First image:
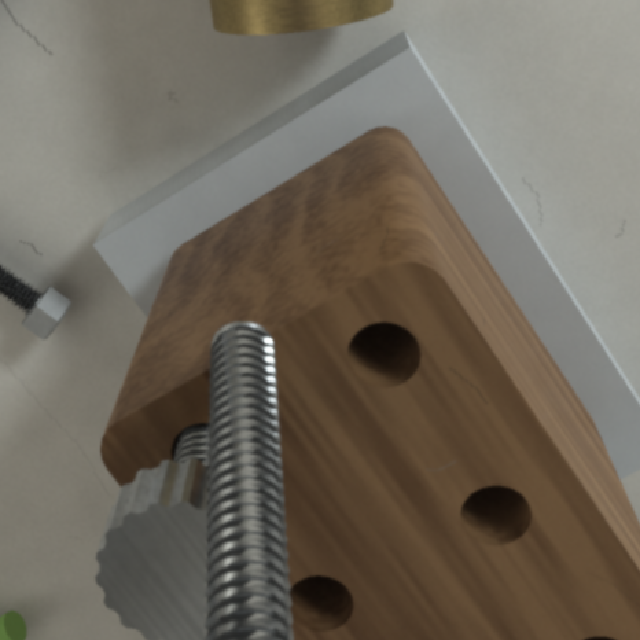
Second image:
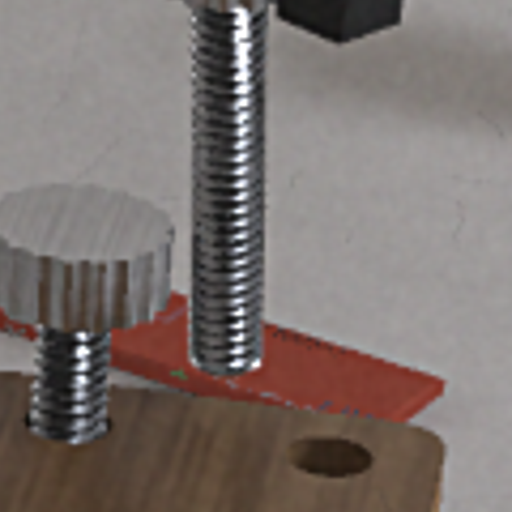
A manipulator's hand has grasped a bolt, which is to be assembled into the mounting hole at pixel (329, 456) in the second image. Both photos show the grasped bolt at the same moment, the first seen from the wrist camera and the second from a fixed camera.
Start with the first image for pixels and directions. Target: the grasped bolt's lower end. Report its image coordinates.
[242, 344]
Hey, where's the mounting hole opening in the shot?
[383, 355]
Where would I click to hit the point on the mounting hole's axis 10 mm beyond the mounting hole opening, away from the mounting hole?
[388, 398]
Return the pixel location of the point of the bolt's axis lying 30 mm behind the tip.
[246, 549]
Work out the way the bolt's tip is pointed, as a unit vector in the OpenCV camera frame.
[-0.03, -0.45, 0.89]
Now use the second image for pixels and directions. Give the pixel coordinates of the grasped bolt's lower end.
[225, 356]
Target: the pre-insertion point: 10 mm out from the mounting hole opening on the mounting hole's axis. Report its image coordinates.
[336, 370]
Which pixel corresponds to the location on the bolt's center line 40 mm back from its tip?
[229, 40]
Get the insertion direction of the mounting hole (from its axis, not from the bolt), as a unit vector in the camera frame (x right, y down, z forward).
[-0.10, 0.84, 0.54]
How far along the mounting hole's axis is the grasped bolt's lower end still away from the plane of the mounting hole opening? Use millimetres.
3.9 mm
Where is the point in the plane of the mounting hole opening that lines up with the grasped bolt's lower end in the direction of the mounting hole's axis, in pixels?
[222, 389]
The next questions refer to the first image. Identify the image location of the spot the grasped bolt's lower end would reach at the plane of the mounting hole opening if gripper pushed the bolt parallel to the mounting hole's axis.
[245, 329]
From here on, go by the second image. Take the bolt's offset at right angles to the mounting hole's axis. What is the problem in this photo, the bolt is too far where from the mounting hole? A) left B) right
A
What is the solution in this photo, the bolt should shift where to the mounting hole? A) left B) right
B
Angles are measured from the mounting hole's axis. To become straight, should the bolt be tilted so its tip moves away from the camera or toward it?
It should be tilted so its tip moves toward the camera.
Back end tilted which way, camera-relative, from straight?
Toward the camera.
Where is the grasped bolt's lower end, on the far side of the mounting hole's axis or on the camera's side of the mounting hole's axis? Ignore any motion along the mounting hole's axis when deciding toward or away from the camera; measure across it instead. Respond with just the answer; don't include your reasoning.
Far side
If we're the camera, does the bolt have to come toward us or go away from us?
toward us
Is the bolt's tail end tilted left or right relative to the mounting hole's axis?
Left
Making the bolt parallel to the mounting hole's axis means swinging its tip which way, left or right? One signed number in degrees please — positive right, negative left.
-3
